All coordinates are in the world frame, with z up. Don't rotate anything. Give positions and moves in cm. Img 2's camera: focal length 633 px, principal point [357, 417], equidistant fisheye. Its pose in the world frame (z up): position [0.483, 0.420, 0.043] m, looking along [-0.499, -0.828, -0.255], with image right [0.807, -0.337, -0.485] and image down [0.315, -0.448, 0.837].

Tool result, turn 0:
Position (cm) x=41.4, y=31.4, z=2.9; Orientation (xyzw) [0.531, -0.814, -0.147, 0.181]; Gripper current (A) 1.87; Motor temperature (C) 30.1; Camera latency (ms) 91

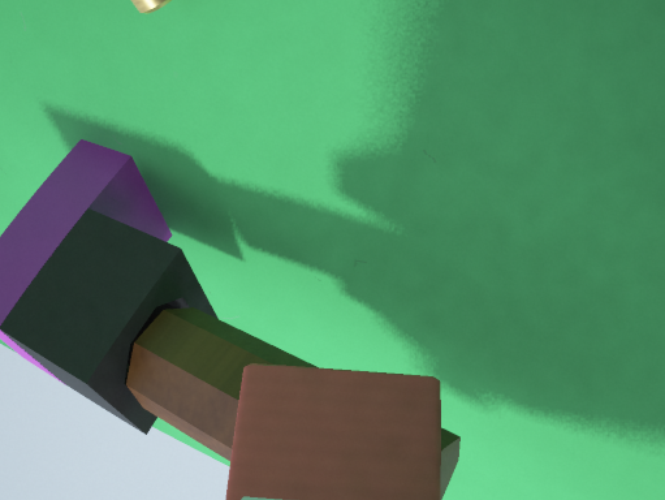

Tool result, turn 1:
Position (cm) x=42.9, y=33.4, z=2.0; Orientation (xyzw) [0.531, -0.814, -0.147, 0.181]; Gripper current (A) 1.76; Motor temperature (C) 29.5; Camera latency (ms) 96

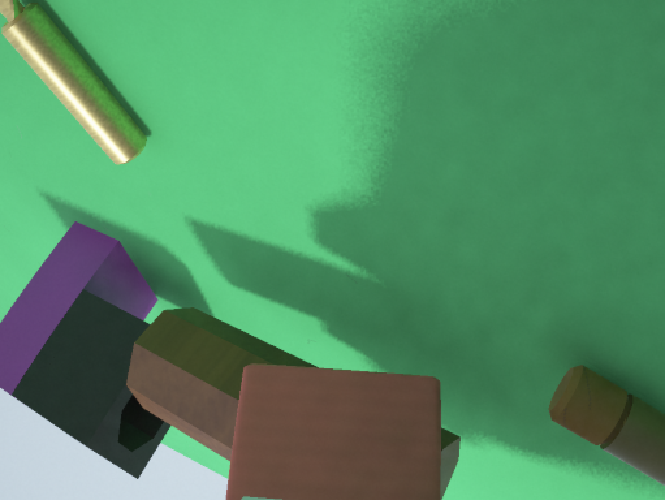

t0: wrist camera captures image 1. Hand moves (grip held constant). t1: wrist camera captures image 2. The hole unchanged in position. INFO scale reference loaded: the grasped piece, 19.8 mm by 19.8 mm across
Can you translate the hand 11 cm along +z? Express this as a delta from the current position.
x=0.0, y=0.0, z=11.0
